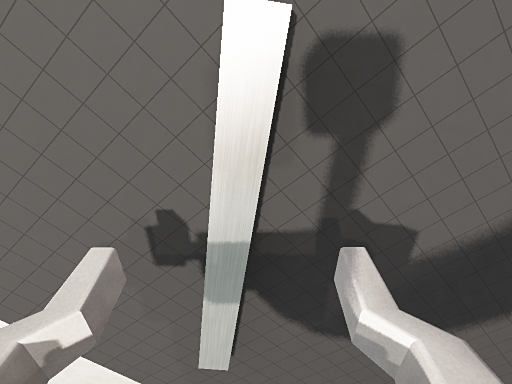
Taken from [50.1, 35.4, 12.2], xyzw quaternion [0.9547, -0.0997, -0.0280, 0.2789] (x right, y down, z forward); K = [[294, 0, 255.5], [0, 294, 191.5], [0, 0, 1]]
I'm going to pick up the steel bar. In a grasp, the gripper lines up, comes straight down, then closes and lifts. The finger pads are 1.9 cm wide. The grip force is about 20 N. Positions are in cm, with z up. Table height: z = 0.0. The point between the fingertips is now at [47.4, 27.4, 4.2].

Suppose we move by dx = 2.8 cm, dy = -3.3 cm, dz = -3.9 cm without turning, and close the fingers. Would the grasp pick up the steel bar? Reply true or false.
false

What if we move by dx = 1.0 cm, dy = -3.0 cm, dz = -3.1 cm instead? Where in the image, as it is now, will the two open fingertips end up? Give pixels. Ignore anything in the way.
[188, 258] and [346, 257]
